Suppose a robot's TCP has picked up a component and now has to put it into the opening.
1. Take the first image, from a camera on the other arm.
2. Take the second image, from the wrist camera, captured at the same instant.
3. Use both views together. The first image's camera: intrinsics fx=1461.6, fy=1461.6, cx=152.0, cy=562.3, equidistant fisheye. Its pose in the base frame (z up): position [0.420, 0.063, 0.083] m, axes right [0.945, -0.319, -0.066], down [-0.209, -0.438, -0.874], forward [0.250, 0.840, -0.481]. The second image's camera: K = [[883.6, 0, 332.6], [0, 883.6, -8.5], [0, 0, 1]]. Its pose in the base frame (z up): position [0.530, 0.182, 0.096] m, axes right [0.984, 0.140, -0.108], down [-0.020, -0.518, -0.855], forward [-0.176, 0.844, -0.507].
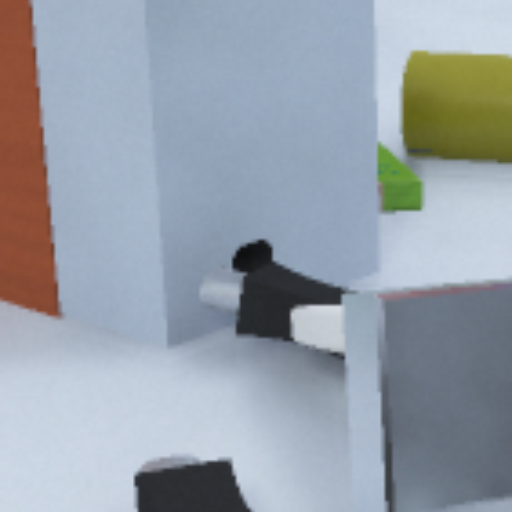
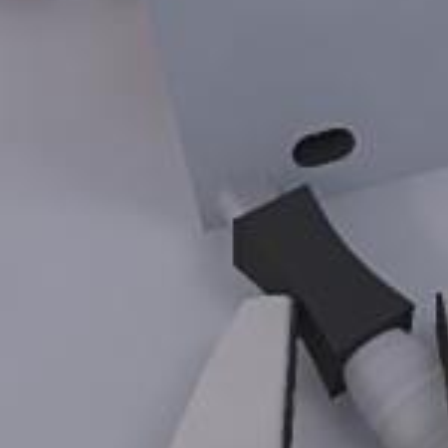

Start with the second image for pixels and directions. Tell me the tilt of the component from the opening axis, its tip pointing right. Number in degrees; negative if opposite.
-19
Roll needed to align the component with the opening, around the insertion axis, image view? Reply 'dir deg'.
ccw 6
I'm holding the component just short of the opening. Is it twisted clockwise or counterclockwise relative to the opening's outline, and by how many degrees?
Clockwise, 6 degrees.
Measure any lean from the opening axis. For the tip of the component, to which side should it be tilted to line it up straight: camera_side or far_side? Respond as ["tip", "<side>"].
["tip", "far_side"]
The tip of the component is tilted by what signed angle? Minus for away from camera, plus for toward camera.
+11°
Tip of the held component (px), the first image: (212, 286)
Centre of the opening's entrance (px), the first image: (252, 260)
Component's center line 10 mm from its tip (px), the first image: (269, 301)
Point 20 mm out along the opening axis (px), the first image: (342, 284)
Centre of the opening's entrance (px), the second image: (323, 148)
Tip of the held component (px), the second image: (242, 189)
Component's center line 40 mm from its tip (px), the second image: (425, 416)
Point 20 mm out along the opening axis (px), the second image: (362, 244)
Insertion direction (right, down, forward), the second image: [-0.26, -0.47, 0.85]
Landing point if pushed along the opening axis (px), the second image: (238, 172)
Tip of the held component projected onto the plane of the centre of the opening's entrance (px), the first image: (196, 281)
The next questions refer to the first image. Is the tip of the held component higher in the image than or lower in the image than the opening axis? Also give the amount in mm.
Lower, 6 mm
